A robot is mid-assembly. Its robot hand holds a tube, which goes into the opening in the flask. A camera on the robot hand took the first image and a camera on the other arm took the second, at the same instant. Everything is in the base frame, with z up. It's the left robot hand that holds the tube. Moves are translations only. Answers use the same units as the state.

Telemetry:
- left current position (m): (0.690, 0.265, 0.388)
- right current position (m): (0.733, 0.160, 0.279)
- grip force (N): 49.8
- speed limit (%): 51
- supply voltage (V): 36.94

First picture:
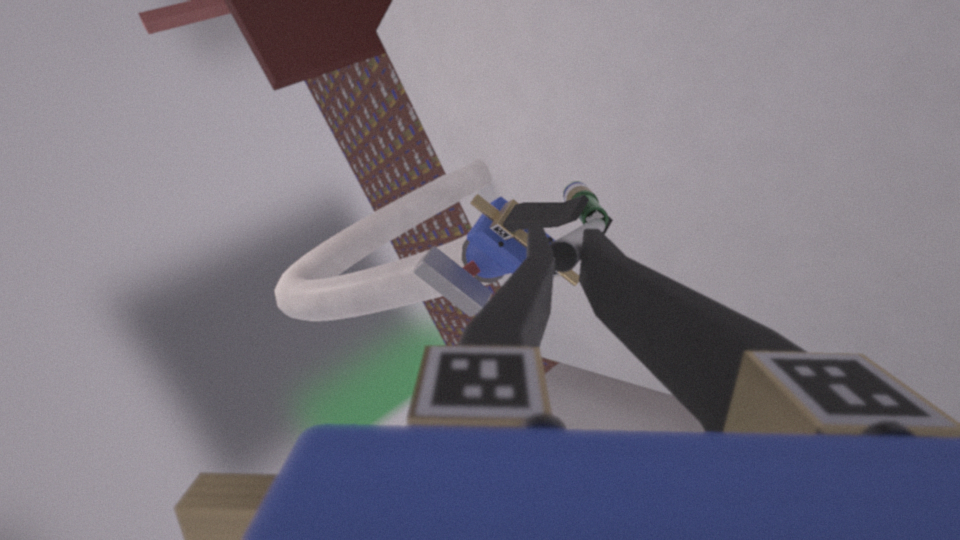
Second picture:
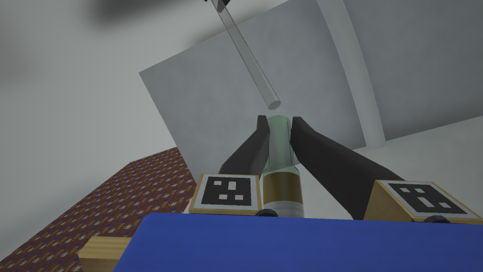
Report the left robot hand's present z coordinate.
0.388
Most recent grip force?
49.8 N
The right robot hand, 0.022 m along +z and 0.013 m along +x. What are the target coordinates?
(0.746, 0.160, 0.301)
